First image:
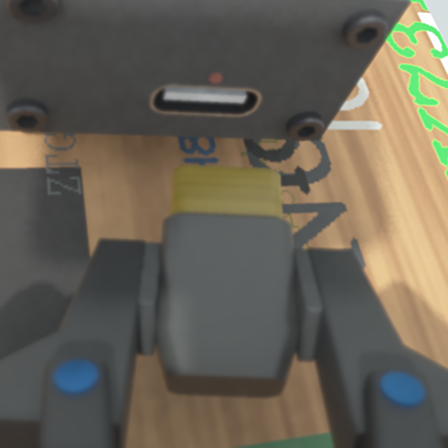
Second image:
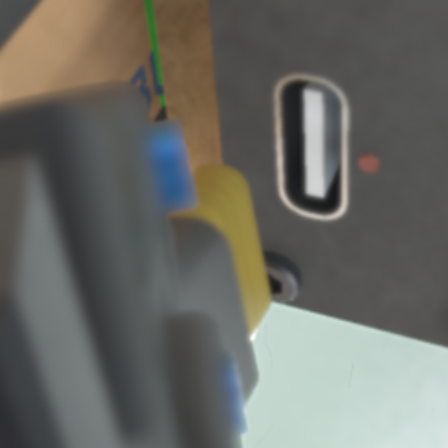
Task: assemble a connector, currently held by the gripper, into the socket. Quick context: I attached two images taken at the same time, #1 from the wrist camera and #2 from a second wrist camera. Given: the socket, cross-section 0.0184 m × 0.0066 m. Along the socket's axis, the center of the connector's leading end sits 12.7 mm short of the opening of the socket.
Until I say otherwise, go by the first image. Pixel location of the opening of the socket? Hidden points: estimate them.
(206, 101)

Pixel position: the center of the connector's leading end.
(226, 176)

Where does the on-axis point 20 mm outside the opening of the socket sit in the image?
(225, 201)

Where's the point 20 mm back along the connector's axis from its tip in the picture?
(225, 286)

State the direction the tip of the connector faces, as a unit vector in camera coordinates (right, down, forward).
[0.02, -0.83, 0.56]

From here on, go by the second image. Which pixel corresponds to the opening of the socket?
(311, 150)

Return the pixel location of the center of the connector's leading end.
(232, 240)

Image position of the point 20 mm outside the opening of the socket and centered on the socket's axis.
(241, 284)

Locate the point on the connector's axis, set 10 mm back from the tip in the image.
(192, 299)

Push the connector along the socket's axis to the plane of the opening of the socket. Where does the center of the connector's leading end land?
(276, 160)

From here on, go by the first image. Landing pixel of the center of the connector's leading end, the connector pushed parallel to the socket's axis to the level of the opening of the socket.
(214, 115)

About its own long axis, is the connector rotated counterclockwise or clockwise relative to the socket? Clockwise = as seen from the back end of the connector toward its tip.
Counterclockwise

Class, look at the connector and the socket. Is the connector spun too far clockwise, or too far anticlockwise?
anticlockwise

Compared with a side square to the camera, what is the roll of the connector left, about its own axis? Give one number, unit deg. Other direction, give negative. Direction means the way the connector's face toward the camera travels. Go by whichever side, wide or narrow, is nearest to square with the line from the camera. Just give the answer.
-4.5

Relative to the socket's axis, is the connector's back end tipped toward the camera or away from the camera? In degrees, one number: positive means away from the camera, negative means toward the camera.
-4.0

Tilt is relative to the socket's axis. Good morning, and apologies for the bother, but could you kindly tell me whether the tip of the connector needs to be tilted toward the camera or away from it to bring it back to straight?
Toward

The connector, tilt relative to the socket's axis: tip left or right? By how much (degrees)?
9.3 deg right

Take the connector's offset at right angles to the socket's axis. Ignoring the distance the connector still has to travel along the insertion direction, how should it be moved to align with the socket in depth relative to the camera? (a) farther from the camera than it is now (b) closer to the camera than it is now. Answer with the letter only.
b

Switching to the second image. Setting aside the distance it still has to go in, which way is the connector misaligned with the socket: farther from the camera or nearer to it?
Farther

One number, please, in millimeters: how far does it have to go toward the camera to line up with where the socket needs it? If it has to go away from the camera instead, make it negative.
+3.8 mm

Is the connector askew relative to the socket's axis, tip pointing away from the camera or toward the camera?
Away
